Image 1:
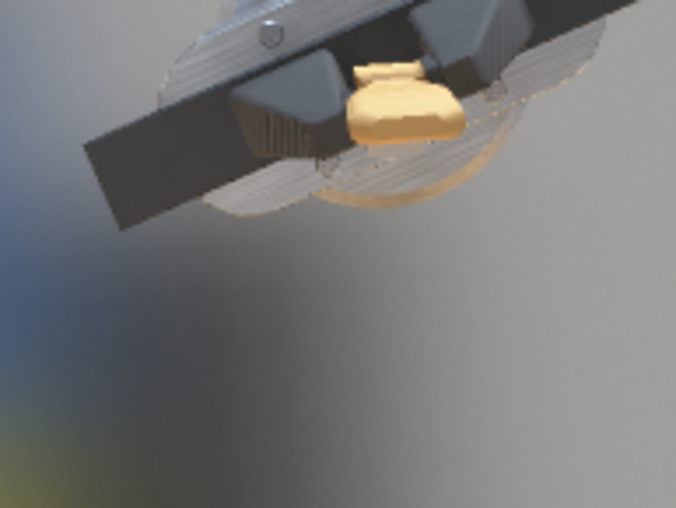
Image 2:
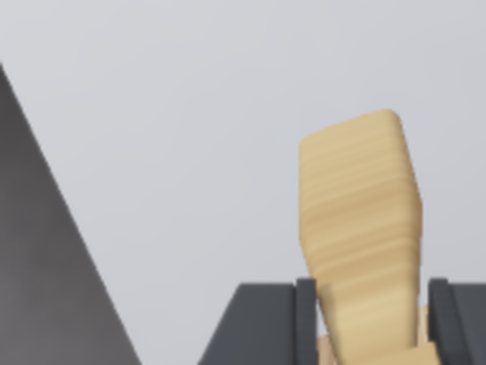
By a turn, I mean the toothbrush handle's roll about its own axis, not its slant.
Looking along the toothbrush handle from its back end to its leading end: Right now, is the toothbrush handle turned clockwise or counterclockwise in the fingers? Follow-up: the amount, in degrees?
20 degrees counterclockwise

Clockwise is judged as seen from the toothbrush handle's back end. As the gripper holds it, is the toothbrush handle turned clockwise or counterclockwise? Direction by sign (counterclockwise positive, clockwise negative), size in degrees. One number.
20

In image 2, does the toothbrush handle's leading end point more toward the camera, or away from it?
away

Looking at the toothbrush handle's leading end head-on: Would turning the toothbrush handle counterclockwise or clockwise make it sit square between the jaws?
counterclockwise

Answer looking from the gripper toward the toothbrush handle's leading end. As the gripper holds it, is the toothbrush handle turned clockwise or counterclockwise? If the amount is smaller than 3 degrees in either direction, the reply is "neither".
counterclockwise
